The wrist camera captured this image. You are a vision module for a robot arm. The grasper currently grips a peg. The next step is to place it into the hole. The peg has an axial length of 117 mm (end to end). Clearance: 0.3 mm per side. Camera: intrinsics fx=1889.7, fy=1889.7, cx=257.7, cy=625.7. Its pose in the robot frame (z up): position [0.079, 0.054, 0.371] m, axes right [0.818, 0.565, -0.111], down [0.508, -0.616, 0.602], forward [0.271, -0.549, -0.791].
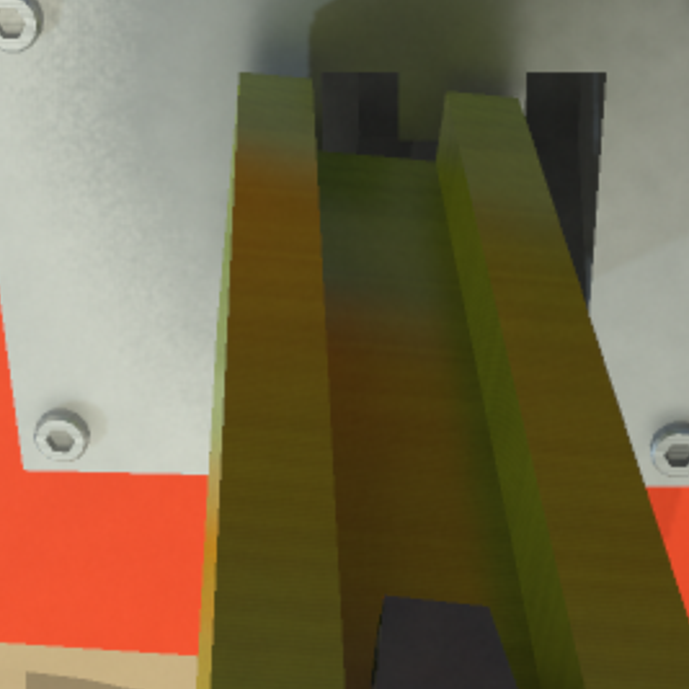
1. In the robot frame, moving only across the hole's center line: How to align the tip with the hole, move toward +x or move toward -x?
+x
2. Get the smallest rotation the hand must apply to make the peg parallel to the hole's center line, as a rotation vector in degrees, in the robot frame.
[6, -3, 0]
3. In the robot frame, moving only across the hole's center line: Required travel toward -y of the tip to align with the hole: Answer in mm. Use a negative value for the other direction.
-6
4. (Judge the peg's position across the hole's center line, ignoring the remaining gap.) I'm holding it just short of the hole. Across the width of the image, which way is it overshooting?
To the left.
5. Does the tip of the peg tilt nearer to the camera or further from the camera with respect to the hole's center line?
further
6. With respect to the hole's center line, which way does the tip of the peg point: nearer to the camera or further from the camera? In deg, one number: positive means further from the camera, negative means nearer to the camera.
4
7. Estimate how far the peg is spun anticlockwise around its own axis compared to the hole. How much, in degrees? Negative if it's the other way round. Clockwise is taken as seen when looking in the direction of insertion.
-7
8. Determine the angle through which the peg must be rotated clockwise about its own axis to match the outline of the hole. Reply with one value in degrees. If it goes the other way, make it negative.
-7
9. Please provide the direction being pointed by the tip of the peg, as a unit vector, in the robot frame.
[-0.05, -0.11, -0.99]
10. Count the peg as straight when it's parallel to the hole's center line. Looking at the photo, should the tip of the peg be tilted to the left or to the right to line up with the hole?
To the right.
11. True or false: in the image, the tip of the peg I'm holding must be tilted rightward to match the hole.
True
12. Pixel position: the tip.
(361, 213)
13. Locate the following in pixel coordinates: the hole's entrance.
(459, 204)
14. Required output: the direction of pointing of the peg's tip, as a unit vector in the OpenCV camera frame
[0.01, -0.56, 0.83]
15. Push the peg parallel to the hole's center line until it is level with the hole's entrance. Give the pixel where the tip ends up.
(363, 198)
